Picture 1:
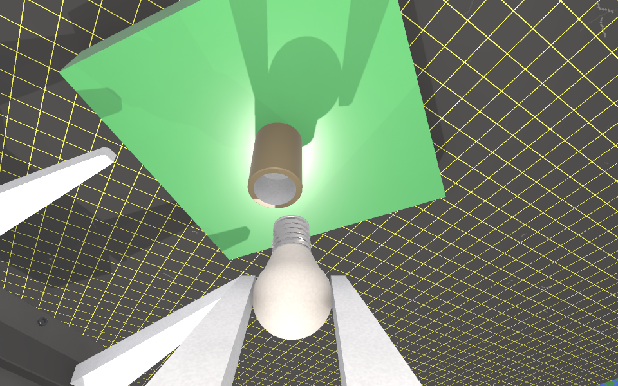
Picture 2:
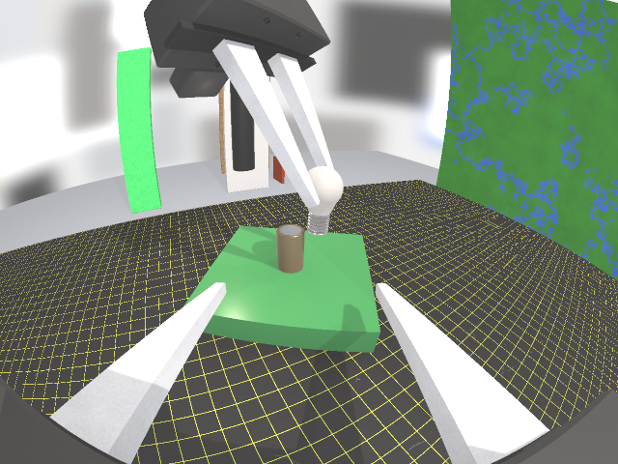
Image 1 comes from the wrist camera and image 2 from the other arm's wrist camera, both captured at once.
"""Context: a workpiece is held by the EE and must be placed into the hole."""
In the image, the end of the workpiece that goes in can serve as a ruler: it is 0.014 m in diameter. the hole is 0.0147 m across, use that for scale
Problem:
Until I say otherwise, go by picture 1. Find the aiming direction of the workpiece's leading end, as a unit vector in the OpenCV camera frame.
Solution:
[-0.04, -0.70, 0.71]
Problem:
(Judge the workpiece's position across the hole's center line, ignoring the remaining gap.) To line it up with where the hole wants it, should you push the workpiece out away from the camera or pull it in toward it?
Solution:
Pull in
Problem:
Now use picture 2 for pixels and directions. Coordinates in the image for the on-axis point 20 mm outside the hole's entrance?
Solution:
[290, 201]
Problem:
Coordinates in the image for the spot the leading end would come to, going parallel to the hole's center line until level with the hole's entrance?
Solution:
[317, 233]
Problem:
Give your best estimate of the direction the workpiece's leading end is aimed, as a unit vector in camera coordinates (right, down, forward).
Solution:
[-0.09, 0.89, 0.44]
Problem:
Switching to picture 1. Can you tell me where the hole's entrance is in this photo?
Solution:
[275, 189]
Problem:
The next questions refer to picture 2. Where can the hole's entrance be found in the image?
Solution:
[290, 230]
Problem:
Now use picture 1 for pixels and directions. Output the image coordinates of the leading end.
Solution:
[291, 226]
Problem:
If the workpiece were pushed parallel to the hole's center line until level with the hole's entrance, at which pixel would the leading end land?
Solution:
[291, 223]
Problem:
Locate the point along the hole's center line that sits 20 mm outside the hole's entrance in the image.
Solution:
[271, 232]
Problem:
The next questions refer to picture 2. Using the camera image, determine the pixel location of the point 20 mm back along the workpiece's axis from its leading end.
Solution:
[320, 202]
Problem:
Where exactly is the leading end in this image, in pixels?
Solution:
[317, 231]
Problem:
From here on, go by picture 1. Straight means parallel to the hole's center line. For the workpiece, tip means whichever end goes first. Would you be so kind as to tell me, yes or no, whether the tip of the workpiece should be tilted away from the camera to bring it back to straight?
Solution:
Yes
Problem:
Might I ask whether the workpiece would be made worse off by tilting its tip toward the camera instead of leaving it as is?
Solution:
Yes
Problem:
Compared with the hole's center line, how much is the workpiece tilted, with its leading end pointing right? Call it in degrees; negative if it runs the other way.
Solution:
-2
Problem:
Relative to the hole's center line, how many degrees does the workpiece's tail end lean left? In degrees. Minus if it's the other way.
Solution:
-2
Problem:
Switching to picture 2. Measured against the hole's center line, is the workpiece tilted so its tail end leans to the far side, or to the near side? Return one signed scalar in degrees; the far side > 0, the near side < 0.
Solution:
1
